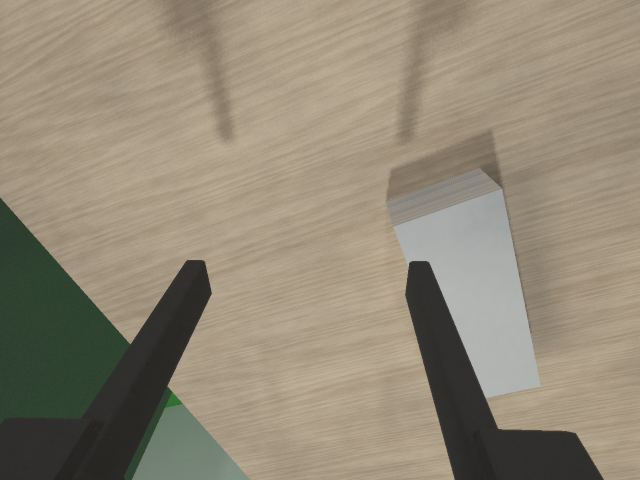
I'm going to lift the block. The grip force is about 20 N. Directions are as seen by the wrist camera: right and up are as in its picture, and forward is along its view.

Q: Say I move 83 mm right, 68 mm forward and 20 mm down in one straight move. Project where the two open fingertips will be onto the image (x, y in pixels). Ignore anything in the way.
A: [398, 300] and [529, 301]

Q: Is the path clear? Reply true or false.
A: false

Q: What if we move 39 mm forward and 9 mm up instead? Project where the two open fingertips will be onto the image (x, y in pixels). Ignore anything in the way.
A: [235, 250] and [386, 251]

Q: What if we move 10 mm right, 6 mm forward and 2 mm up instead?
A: [239, 270] and [429, 271]

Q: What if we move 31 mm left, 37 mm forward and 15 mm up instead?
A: [167, 236] and [319, 237]

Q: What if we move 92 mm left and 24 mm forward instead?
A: [10, 271] and [172, 272]

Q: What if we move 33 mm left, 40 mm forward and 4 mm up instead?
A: [165, 261] and [314, 261]

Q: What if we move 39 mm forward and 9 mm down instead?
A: [234, 288] and [386, 290]

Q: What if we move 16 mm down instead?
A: [208, 324] and [406, 326]
